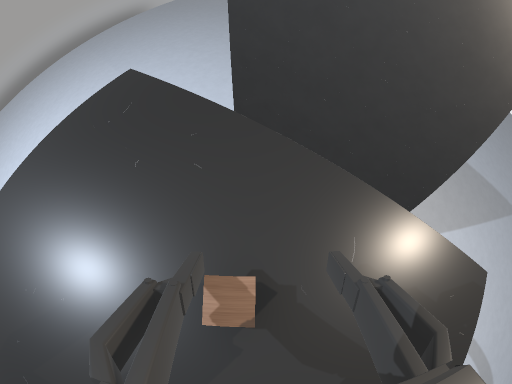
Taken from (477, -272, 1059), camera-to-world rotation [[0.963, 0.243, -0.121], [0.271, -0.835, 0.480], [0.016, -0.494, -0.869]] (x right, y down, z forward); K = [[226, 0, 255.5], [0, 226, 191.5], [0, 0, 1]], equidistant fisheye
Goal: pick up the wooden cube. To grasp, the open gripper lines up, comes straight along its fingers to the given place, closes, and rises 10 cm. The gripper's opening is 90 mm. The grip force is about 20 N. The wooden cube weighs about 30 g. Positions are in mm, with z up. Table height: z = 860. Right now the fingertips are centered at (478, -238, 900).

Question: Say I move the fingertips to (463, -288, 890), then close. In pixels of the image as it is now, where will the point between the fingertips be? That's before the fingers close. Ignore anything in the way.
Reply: (227, 323)

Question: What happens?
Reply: It's held firmly, and lifts cleanly.
